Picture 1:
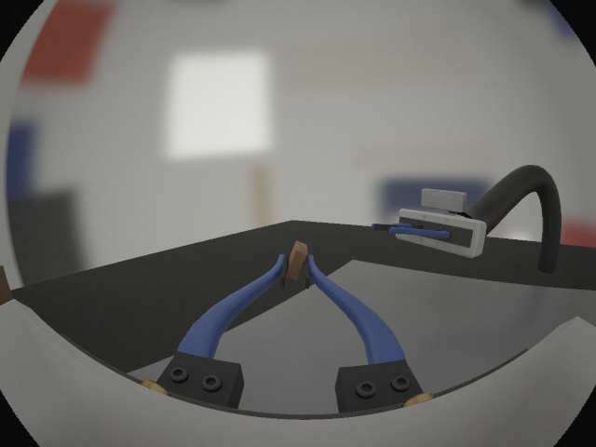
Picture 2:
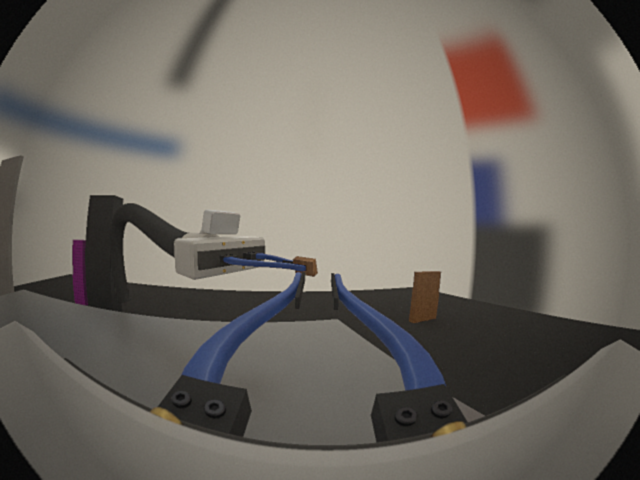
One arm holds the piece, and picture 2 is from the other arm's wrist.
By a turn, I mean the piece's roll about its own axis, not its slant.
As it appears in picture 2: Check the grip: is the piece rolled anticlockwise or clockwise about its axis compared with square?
Anticlockwise
